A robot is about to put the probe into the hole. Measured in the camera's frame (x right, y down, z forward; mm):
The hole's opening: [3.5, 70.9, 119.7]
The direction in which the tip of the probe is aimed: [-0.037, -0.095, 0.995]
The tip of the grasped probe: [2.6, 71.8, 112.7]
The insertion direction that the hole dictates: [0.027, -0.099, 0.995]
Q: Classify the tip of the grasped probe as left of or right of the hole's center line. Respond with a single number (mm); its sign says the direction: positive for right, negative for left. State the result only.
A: -0.7

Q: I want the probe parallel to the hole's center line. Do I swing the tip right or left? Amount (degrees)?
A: 3.7 degrees right

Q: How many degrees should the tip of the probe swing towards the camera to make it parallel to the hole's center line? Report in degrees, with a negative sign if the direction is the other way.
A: 0.2
